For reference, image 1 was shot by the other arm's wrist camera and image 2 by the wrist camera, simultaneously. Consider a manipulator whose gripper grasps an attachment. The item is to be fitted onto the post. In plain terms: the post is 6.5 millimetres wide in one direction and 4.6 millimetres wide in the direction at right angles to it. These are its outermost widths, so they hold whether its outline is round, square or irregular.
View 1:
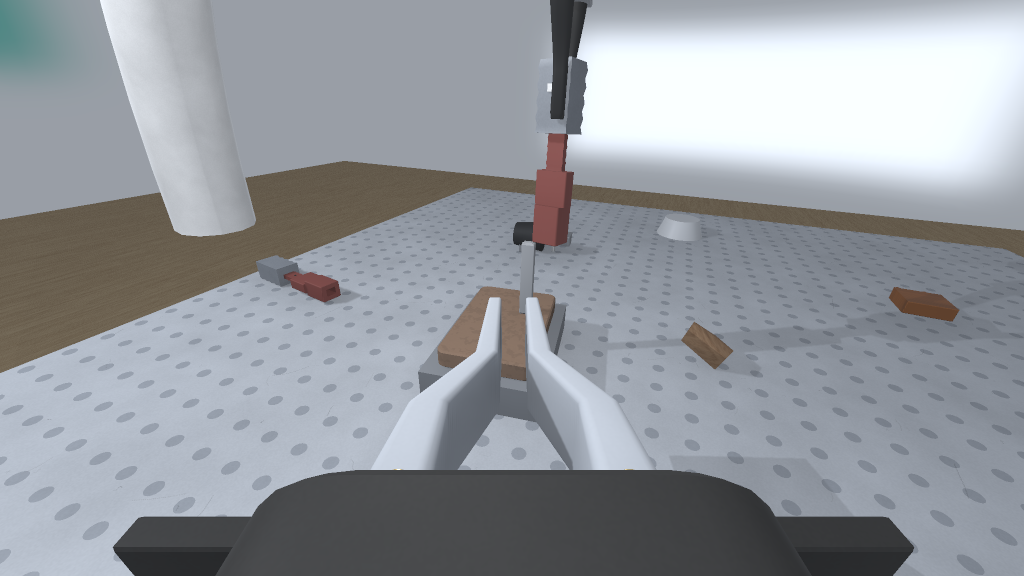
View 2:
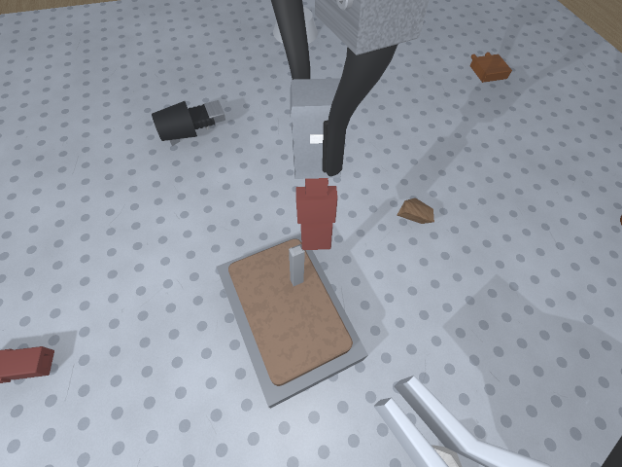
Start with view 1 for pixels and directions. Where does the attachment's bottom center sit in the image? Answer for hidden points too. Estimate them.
[549, 242]

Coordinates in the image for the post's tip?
[528, 241]

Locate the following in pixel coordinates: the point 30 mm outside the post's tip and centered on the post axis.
[531, 181]

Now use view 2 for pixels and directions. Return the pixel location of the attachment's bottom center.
[316, 239]

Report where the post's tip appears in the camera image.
[296, 249]

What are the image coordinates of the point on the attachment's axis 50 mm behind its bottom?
[316, 164]

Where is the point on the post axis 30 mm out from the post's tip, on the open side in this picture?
[296, 215]

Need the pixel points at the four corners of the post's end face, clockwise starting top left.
[289, 248], [300, 243], [304, 250], [292, 254]

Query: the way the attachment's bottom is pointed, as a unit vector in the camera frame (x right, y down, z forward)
[0.01, 0.56, 0.83]

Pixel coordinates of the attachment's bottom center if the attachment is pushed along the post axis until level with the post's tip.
[316, 240]

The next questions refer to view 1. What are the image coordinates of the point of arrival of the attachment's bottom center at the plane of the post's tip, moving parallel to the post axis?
[549, 243]

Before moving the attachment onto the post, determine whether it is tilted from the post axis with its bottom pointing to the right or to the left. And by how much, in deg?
0°

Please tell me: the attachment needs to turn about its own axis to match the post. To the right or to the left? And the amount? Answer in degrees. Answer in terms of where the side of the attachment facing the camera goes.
Right, 23°

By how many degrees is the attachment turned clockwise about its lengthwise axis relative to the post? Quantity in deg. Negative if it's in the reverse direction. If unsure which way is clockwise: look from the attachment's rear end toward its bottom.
23

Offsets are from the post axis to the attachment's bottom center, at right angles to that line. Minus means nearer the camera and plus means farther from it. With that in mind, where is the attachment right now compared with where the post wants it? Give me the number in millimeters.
-1 mm

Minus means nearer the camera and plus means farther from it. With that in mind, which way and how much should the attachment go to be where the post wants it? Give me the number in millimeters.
+1 mm

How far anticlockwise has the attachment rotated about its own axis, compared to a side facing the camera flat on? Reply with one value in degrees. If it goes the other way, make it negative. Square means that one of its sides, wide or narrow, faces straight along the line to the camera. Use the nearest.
-31

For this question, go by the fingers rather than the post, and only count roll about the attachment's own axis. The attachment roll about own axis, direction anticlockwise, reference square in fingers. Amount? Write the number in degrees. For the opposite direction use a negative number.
-23

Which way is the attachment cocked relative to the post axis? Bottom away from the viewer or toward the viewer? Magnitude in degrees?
Toward, 5°

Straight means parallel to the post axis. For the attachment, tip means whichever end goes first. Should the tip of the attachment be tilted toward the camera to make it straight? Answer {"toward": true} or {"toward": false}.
{"toward": false}
